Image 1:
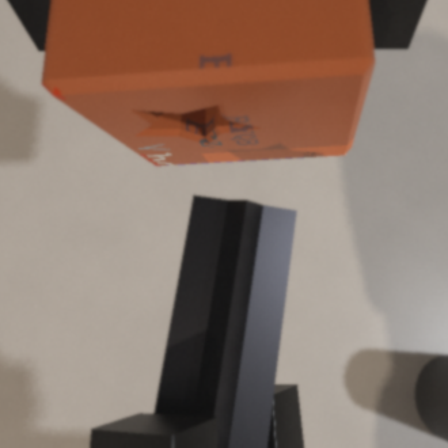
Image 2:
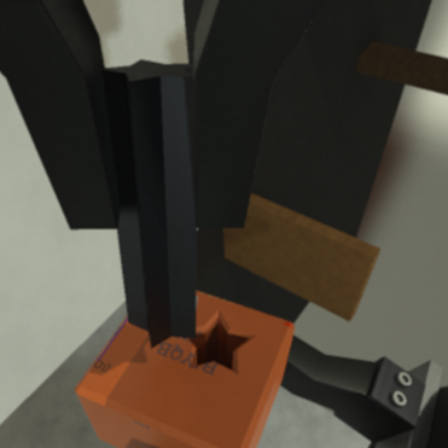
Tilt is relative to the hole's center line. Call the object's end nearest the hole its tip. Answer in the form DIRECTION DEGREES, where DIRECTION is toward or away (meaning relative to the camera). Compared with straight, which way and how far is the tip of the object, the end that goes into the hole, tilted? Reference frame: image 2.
toward 11

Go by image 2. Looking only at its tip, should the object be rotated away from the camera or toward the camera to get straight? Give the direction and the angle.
Away from the camera, 11°

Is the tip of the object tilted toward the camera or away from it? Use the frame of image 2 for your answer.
toward

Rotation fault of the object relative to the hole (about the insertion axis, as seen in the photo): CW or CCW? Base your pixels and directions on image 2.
CCW

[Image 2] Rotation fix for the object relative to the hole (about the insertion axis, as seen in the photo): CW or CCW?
CW

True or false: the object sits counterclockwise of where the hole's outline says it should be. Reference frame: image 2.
True.

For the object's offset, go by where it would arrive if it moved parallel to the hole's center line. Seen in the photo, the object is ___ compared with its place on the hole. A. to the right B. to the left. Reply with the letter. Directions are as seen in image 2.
B

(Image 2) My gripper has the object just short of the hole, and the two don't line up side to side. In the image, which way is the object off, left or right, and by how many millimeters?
Left, 12.4 mm

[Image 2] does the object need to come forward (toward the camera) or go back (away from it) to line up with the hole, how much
back, 1.0 mm

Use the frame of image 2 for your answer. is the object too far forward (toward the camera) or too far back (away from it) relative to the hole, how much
too far forward, 1.0 mm

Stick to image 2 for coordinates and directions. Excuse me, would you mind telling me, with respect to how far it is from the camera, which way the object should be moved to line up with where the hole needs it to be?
Farther from the camera

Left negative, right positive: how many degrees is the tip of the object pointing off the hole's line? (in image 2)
-3°
